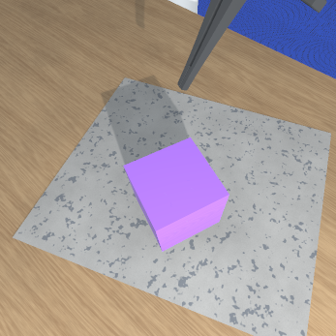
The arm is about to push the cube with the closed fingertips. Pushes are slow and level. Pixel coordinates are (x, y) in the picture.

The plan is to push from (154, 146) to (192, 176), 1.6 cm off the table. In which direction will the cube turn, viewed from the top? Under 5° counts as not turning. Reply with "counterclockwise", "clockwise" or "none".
clockwise
